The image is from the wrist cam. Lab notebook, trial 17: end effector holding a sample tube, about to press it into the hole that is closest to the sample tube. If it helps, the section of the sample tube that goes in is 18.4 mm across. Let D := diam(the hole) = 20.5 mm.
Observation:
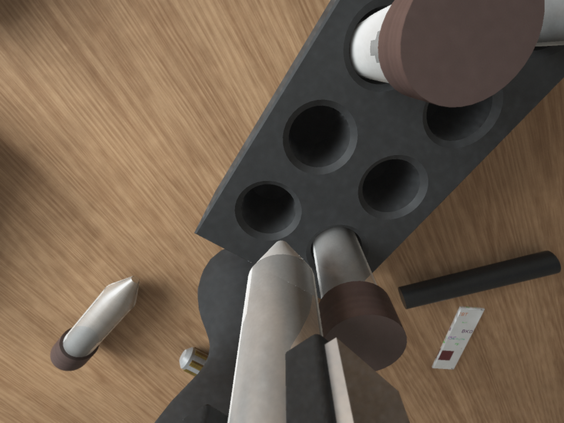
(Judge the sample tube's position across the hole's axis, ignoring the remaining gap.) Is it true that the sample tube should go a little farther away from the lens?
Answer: No
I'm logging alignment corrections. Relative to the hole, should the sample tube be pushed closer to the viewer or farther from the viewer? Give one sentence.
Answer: It should be pushed closer to the viewer.
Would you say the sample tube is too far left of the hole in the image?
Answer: No
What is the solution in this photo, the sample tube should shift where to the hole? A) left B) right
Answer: A
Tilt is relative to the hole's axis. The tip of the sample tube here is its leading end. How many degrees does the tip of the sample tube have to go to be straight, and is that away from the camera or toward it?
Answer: 2°, away from the camera
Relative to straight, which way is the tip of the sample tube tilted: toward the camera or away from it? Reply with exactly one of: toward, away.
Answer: toward
